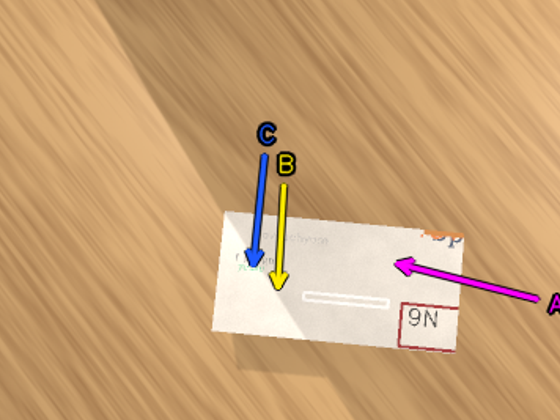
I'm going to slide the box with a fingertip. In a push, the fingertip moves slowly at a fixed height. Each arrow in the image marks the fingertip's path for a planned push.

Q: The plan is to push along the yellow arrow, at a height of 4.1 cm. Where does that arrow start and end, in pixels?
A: From (283, 185) to (278, 286)

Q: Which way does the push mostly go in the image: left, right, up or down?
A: down

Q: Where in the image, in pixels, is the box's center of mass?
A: (338, 279)

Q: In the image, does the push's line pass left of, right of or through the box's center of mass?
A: Left of it

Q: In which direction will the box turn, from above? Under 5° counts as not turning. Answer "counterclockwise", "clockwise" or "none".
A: counterclockwise
